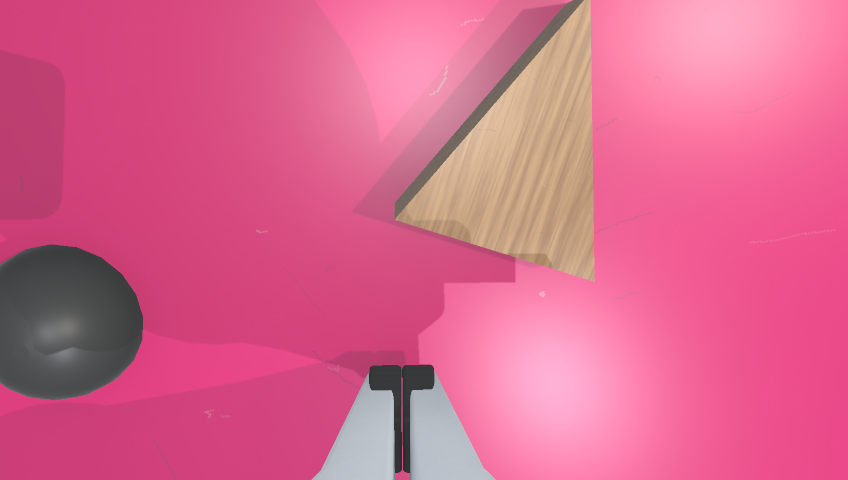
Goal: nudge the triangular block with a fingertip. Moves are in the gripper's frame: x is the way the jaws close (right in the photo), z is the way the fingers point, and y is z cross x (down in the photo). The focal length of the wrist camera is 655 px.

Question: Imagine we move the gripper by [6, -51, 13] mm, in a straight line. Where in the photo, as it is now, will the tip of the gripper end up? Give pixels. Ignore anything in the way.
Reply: [429, 160]

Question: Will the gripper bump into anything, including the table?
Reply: Yes.
